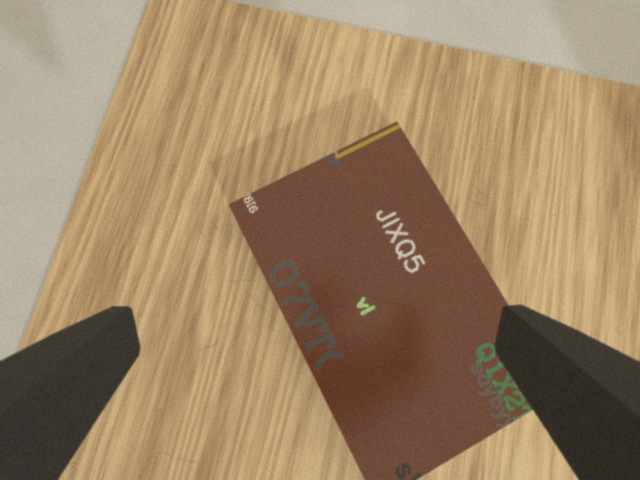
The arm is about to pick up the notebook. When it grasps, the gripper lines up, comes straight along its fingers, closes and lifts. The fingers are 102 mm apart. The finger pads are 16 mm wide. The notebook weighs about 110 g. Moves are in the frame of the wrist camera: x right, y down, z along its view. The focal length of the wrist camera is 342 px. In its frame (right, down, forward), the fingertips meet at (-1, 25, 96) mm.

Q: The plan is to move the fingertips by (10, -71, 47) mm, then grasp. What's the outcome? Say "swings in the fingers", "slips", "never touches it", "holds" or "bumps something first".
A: never touches it

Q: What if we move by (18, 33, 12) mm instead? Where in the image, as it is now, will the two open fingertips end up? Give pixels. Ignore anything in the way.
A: (215, 423) and (536, 421)

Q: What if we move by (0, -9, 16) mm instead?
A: (163, 289) and (472, 288)

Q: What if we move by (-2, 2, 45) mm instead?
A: (190, 304) and (437, 304)

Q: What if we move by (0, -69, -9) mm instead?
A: (117, 67) and (516, 67)

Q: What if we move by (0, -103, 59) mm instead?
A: (206, 67) and (430, 67)

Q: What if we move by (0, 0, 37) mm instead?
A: (187, 303) and (449, 302)

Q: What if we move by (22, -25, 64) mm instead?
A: (256, 240) and (473, 240)
